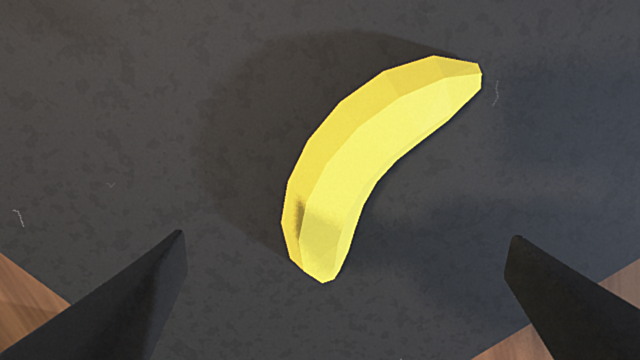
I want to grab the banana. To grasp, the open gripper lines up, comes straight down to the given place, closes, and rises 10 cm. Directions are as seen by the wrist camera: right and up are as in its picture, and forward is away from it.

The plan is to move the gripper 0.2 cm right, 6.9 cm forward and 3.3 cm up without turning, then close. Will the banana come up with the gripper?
Yes.

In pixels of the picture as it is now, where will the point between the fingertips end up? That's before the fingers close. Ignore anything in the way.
[342, 151]

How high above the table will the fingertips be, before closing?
0.7 cm
